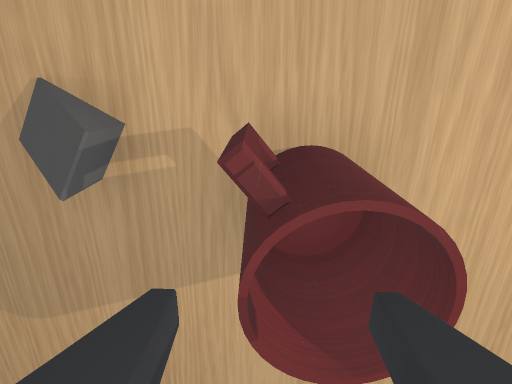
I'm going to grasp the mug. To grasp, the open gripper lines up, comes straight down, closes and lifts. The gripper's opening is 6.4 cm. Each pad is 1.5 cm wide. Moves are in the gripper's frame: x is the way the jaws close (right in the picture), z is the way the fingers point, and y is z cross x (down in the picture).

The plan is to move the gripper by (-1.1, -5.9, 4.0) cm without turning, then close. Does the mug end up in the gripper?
No

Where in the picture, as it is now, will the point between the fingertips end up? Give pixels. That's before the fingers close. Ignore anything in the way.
(246, 112)
